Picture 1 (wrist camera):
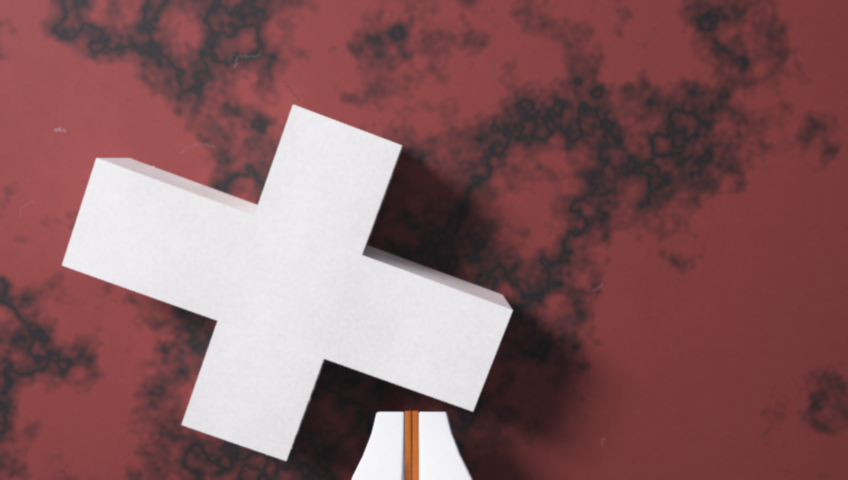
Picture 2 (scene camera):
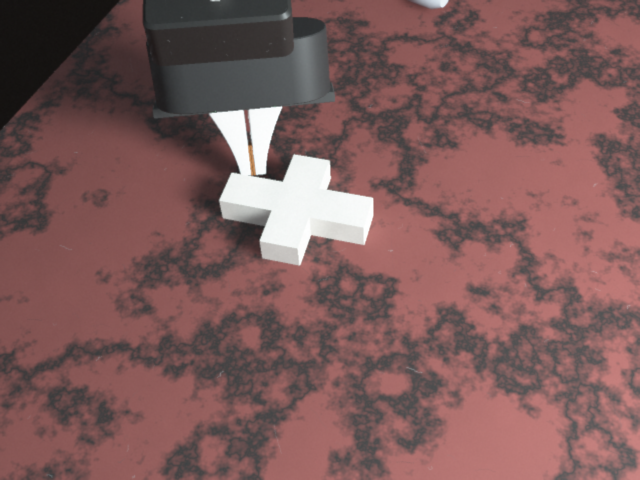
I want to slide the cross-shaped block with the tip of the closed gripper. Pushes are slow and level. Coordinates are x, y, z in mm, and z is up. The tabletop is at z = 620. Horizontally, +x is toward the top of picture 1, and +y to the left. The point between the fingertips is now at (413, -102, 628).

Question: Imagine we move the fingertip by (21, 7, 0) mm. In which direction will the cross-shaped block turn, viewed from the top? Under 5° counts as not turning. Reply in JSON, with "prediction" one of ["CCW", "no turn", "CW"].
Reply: {"prediction": "CCW"}
